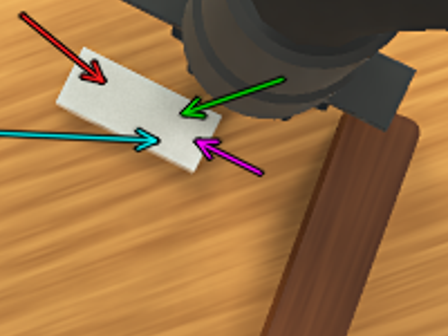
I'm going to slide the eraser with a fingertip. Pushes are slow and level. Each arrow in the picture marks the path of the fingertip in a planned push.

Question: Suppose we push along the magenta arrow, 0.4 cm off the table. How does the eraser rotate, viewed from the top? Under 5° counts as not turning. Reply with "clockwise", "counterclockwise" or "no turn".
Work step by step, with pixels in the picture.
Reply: The push goes from (260, 173) to (197, 141).
In the picture, it goes mostly left.
The center of mass is at (138, 110).
The push's line passes through the center of mass.
Pushing left, through the center of mass, slides it with almost no turn.
Answer: no turn
